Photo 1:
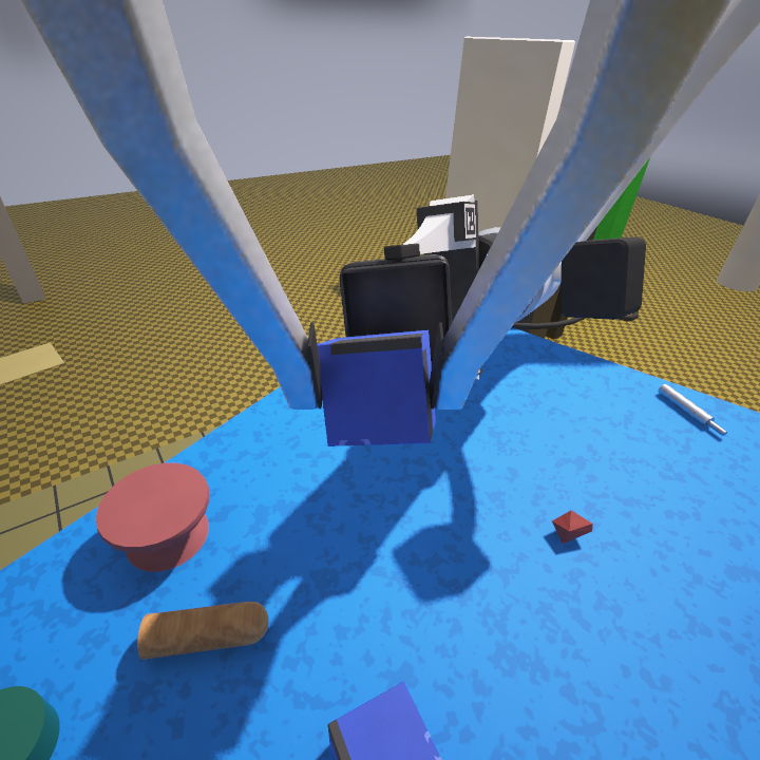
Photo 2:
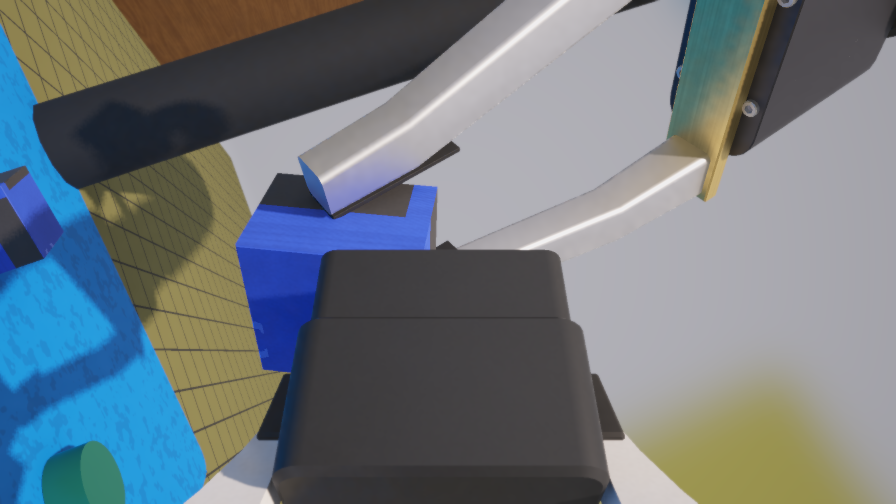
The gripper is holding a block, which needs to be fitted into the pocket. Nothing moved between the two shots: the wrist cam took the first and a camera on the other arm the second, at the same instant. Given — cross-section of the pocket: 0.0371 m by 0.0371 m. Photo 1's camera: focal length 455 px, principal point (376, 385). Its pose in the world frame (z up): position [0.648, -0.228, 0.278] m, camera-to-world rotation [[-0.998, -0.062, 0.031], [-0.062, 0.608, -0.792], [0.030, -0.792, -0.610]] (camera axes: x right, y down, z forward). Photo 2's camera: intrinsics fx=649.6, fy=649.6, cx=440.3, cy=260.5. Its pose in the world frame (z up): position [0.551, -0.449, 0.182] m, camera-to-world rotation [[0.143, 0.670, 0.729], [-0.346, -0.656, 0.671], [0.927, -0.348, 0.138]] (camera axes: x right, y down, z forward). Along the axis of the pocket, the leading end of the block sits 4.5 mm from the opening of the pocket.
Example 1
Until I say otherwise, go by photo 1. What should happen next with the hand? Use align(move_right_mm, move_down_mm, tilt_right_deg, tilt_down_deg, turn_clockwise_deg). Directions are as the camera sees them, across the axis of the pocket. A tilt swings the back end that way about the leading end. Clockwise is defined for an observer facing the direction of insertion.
align(3.9, -21.4, 9, 6, 1)
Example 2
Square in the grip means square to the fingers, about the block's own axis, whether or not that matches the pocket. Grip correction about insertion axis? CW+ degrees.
+6°
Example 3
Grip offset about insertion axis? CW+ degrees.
-6°
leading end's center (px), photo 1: (386, 379)
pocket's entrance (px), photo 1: (397, 320)
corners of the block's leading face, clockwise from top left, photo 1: (337, 337), (428, 330), (435, 422), (347, 425)
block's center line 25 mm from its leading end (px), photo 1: (372, 393)
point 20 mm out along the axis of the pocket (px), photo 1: (397, 330)
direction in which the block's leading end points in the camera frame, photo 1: [0.20, -0.19, 0.96]
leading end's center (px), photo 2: (334, 321)
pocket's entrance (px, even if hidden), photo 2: (440, 321)
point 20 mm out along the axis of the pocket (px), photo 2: (440, 244)
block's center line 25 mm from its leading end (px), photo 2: (360, 244)
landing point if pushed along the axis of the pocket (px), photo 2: (331, 340)
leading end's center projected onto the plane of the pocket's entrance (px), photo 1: (386, 376)
